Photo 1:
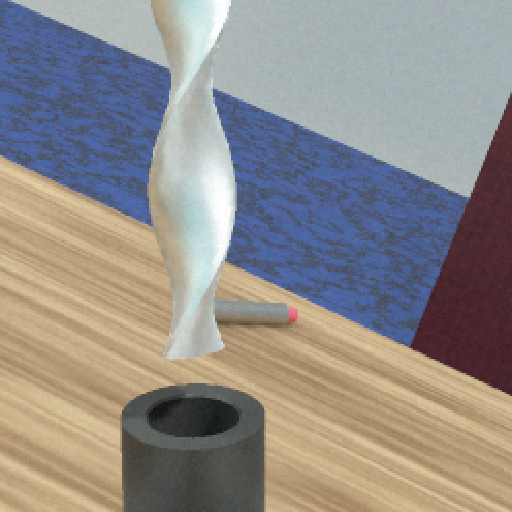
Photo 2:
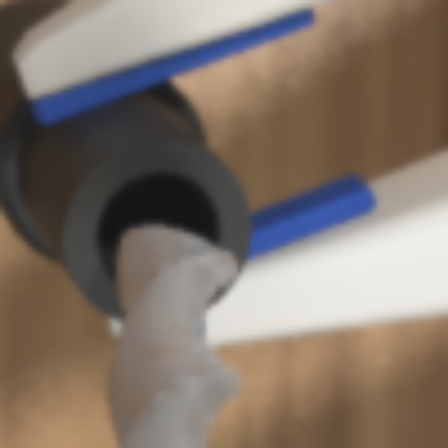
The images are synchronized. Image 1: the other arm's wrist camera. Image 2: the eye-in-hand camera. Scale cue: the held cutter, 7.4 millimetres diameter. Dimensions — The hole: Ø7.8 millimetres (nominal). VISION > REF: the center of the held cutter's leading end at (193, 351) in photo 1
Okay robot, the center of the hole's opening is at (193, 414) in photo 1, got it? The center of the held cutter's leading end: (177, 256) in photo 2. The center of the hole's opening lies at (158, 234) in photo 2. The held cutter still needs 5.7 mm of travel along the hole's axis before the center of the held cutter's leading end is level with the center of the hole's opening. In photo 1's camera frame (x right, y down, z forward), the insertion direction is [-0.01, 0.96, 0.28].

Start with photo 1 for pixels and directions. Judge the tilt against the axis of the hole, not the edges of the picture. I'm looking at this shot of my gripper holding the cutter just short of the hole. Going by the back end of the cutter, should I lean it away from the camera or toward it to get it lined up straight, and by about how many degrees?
Toward the camera, 13°
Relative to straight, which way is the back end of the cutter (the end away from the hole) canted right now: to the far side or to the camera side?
Far side
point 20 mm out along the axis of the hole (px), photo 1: (190, 186)
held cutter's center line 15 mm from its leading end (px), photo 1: (192, 170)
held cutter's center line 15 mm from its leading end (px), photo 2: (176, 347)
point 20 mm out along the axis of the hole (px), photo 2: (231, 324)
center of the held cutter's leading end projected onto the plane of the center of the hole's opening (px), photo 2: (158, 232)
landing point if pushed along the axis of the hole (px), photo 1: (194, 415)
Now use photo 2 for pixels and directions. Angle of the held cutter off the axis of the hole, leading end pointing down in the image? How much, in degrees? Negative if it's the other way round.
-4
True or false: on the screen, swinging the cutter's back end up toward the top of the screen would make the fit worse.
False
